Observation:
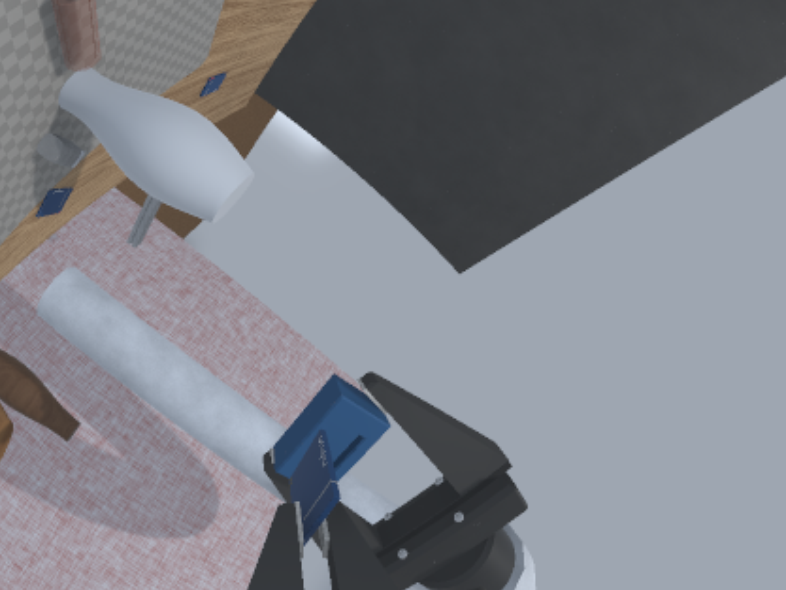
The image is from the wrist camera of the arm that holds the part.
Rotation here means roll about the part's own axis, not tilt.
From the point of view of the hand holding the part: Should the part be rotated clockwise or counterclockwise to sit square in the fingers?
Counterclockwise

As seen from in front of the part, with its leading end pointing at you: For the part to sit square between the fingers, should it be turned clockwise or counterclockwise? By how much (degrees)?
25° clockwise

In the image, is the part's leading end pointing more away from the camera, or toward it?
Away
